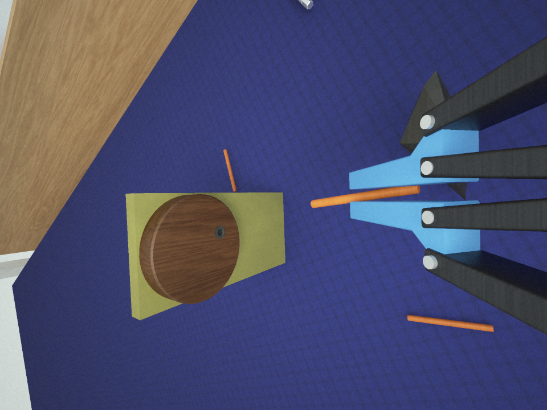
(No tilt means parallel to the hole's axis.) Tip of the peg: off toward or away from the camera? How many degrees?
Away, 8°
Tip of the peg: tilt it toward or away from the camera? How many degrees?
Toward, 8°
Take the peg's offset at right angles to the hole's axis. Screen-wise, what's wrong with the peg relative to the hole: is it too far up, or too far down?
It's too far up on the screen.
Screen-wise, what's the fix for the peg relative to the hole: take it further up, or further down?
Take it further down on the screen.
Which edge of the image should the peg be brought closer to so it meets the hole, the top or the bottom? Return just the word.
bottom
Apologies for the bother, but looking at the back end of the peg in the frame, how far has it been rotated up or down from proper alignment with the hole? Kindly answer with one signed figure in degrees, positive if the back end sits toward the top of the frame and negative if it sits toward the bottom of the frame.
+6°
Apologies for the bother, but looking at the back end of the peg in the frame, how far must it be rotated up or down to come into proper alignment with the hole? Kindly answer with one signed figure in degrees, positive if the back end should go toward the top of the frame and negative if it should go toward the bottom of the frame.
-6°
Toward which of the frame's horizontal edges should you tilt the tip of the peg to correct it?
Toward the top edge
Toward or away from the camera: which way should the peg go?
Away from the camera
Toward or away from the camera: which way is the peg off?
Toward the camera
